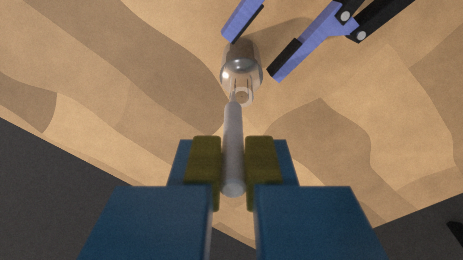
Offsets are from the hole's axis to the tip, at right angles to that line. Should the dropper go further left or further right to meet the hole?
right
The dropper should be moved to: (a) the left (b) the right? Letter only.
b
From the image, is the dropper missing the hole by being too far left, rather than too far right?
Yes
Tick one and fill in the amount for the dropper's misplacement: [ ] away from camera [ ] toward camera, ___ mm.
Toward camera, 6.0 mm
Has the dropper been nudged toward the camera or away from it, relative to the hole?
Toward it
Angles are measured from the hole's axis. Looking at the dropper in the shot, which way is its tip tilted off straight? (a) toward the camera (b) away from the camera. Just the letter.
b
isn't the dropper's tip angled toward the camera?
no
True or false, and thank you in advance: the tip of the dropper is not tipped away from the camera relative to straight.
False
